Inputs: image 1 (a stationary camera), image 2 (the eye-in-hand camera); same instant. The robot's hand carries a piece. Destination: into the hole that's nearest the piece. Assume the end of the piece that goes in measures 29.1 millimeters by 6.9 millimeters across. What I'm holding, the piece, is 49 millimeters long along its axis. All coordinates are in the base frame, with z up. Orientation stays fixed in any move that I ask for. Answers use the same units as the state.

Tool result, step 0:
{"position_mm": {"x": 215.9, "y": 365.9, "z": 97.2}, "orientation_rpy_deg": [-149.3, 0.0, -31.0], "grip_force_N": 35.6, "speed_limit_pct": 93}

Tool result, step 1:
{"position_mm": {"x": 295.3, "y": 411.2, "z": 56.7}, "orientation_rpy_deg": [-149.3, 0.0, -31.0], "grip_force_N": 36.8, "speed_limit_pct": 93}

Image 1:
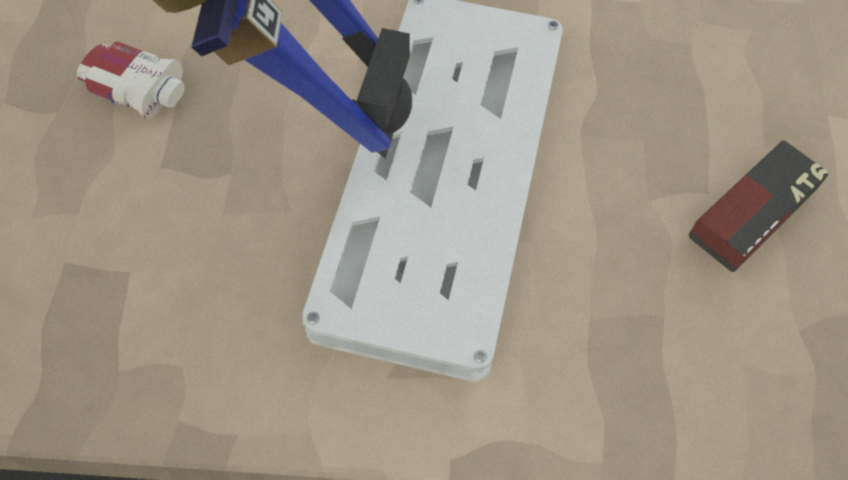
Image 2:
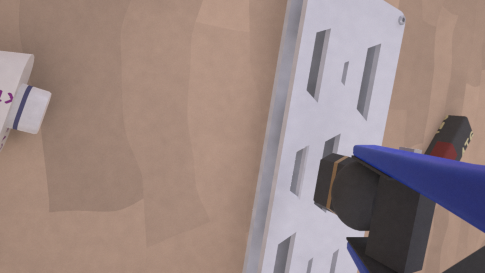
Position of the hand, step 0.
{"x": 215.9, "y": 365.9, "z": 97.2}

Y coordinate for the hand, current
411.2 mm

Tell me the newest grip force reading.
36.8 N

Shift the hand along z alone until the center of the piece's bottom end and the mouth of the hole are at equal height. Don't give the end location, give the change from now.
{"x": 0.0, "y": 0.0, "z": -16.7}
